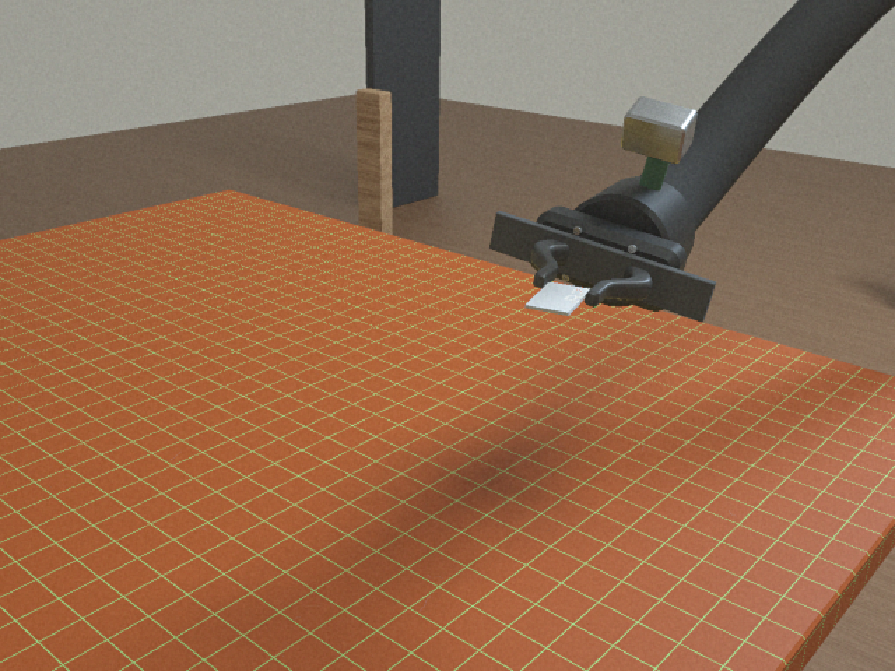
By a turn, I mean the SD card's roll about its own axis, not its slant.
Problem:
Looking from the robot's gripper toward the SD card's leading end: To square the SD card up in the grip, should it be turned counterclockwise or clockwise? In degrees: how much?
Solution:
10° counterclockwise
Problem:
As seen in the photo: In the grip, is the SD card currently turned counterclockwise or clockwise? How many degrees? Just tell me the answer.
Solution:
10° counterclockwise
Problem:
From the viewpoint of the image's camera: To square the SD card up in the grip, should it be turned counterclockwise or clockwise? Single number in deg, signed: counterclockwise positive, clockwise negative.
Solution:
-10
